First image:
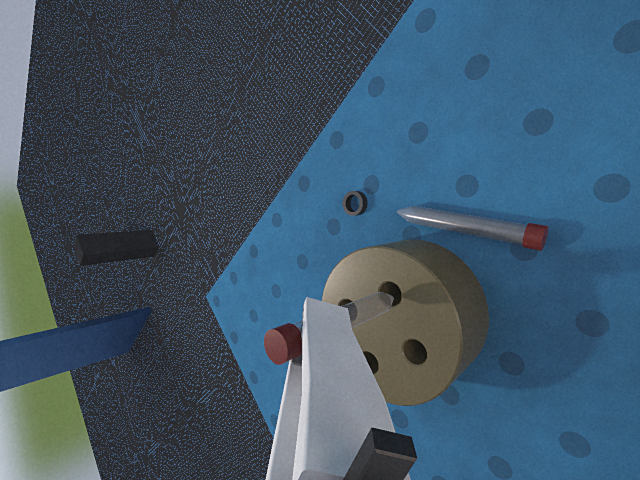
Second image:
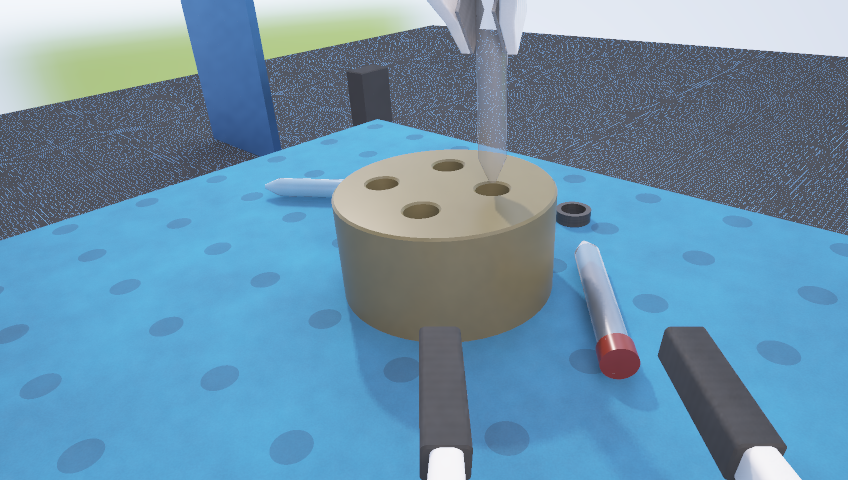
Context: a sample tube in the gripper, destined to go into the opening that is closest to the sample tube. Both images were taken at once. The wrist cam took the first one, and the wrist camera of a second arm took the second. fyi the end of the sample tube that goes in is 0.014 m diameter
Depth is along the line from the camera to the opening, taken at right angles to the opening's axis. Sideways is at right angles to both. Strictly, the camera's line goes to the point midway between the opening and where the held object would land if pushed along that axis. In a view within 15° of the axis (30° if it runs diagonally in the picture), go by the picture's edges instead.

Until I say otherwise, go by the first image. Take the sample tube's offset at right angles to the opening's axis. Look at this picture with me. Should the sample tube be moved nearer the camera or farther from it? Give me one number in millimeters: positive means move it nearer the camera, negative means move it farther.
-3.8 mm

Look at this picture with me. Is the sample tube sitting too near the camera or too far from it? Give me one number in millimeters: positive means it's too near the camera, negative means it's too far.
+3.8 mm

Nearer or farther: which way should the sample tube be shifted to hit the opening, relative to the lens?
Farther

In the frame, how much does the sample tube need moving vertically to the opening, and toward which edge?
2.8 mm, toward the top edge
